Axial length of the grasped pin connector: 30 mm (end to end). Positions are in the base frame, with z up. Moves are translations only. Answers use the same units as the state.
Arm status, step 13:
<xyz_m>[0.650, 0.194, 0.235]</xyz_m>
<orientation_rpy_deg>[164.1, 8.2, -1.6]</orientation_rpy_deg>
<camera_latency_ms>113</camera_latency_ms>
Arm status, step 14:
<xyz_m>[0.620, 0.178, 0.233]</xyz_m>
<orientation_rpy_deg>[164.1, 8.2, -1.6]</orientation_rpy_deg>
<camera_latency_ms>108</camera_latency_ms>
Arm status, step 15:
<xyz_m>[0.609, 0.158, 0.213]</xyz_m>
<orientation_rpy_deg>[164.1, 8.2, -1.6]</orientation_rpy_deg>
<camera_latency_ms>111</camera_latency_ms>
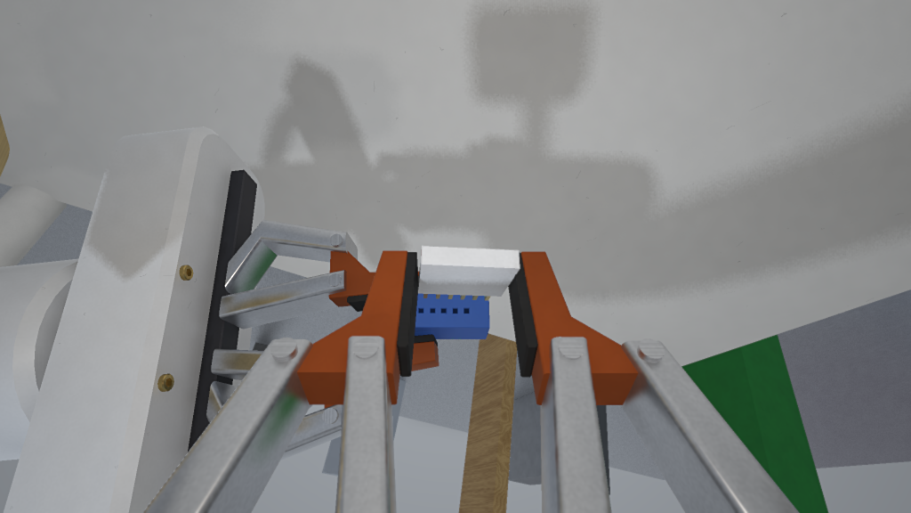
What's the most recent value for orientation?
[164.1, 8.2, -1.6]
